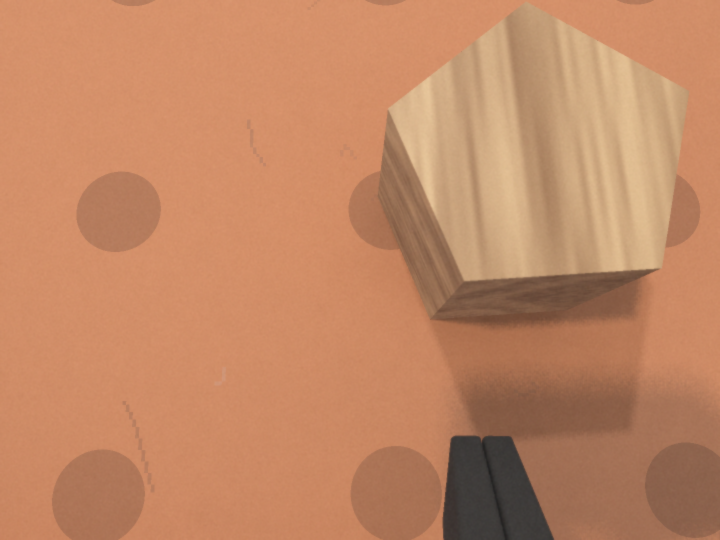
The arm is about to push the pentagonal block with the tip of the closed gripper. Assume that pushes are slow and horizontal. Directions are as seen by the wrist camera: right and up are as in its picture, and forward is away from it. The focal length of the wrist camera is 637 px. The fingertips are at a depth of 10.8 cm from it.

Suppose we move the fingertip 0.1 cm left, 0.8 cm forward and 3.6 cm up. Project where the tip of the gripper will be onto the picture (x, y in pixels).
(462, 270)

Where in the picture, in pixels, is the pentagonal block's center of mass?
(512, 191)

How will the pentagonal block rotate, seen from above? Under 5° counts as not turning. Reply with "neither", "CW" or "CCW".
CW
